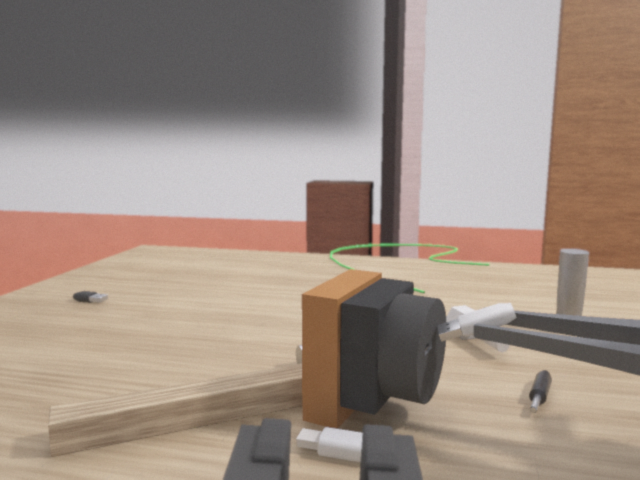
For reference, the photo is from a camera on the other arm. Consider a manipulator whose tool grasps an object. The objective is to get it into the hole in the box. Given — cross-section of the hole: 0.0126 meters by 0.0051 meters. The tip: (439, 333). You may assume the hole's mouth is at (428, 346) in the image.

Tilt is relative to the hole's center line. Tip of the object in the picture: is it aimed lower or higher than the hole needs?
lower

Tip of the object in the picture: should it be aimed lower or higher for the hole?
higher

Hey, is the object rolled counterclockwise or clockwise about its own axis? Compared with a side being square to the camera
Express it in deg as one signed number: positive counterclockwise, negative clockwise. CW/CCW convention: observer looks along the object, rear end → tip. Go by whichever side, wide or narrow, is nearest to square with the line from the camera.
25

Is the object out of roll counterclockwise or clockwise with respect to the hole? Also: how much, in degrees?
counterclockwise, 9°

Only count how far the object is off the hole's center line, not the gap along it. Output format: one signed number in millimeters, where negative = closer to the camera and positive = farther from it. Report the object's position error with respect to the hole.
7

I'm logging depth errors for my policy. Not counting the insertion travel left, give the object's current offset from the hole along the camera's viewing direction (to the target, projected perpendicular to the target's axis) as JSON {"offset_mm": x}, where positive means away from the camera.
{"offset_mm": 7}

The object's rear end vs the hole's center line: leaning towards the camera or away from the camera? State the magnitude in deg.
away, 8°

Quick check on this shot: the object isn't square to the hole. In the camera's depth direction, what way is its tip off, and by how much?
Toward the camera, 8°
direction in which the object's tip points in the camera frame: [-0.91, 0.34, 0.23]
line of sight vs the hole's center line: 75°
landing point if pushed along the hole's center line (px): (434, 332)
